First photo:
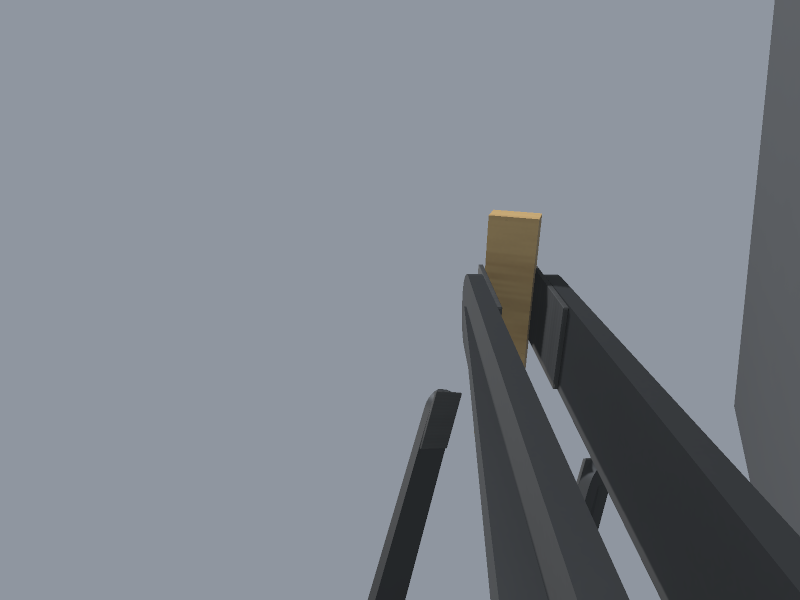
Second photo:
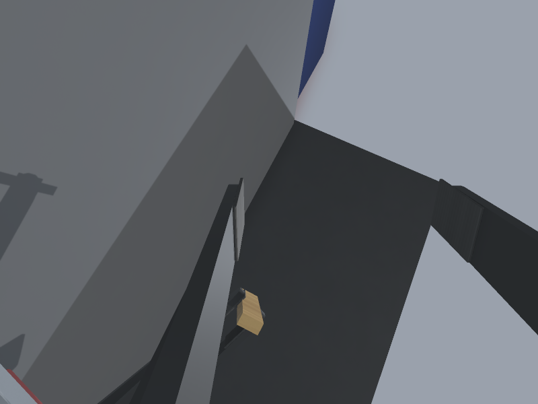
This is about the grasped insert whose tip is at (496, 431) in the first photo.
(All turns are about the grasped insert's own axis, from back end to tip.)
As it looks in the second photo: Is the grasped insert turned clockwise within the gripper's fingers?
No

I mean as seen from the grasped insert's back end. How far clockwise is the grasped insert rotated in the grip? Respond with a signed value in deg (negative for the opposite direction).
19.6
